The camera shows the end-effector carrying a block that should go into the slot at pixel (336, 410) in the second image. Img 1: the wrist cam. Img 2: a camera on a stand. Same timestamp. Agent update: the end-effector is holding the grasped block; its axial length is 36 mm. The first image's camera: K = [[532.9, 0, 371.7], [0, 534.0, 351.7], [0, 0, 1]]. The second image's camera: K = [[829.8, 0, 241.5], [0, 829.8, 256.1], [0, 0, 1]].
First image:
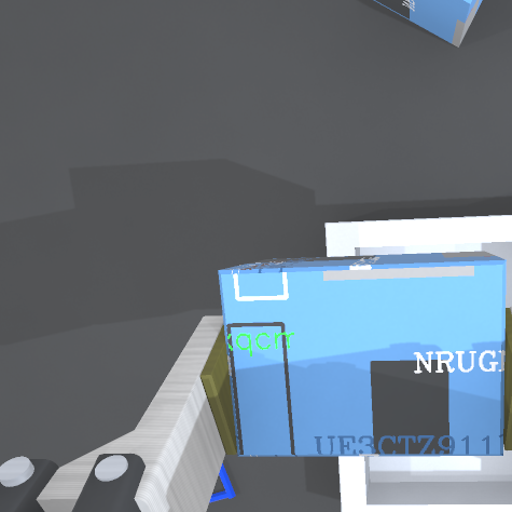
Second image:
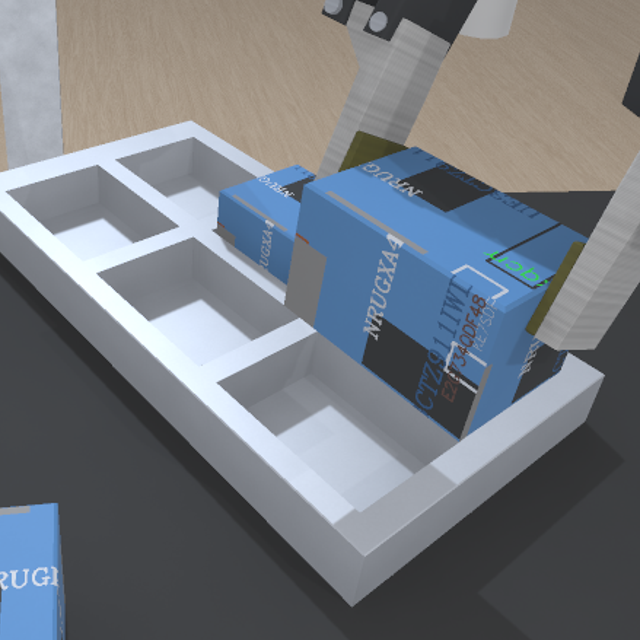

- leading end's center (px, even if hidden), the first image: x=376, y=330
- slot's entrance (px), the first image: x=444, y=308
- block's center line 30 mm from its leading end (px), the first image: x=365, y=358
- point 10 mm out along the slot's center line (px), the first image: x=446, y=312
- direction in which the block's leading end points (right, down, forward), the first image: [0.09, -0.23, 0.97]
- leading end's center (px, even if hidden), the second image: x=417, y=340
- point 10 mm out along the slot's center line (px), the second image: x=341, y=384
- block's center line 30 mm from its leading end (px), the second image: x=446, y=238
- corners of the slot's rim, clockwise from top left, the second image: x=216, y=382, x=318, y=330, x=462, y=439, x=359, y=512
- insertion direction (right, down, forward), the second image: [-0.08, 0.83, 0.56]
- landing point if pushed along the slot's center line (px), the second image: x=388, y=454
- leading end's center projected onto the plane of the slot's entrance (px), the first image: x=383, y=309
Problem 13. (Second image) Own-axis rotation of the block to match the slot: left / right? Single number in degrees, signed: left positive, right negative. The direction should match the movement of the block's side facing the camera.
0
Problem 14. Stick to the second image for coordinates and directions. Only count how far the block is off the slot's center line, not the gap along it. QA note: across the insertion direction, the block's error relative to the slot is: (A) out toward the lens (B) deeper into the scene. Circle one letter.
A
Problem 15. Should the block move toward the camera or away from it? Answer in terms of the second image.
away
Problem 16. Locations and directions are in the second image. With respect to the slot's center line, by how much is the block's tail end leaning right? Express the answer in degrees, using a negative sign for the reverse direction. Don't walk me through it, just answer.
2
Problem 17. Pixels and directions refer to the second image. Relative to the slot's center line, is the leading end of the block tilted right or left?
left
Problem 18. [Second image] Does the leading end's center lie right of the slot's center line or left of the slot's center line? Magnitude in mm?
right, 16.7 mm
